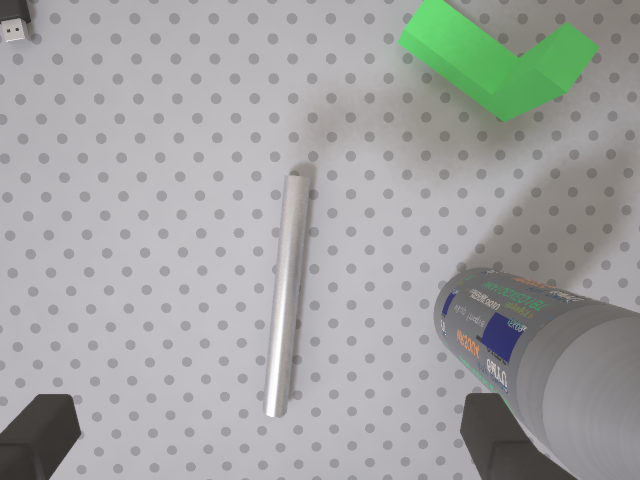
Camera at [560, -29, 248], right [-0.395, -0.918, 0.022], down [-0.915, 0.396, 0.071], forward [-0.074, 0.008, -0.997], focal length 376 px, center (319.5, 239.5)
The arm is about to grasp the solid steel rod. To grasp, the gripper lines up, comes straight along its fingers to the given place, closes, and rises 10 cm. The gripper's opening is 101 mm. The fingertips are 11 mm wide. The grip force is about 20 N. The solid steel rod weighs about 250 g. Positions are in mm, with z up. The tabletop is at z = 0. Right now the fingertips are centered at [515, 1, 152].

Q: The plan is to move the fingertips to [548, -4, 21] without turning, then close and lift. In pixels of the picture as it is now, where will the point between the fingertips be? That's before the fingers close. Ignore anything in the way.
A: [281, 246]

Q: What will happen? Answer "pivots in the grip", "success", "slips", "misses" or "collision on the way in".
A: misses
